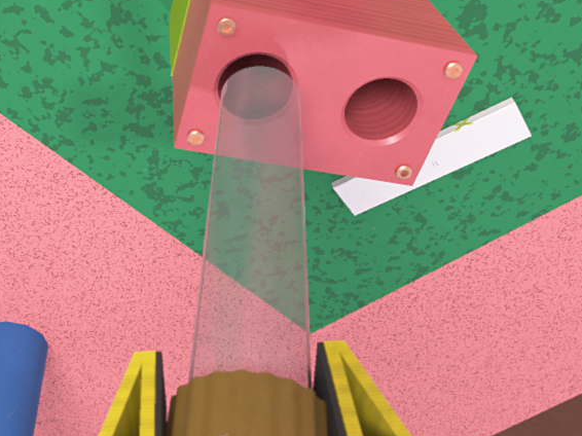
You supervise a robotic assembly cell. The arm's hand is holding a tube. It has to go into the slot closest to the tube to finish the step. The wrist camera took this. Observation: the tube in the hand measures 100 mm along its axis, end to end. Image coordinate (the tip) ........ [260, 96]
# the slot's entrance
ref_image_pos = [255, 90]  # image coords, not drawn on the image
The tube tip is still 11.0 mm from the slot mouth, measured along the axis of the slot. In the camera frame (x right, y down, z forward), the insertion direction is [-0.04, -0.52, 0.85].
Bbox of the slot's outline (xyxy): [218, 56, 293, 121]
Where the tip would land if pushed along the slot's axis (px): [255, 76]
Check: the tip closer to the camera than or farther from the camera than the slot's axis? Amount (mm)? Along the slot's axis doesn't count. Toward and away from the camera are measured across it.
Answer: 4.3 mm closer
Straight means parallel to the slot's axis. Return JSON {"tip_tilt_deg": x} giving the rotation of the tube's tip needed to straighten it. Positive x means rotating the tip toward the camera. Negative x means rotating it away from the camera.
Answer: {"tip_tilt_deg": -4.3}
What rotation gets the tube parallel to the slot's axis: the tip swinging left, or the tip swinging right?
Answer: Left
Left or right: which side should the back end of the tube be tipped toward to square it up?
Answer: Right
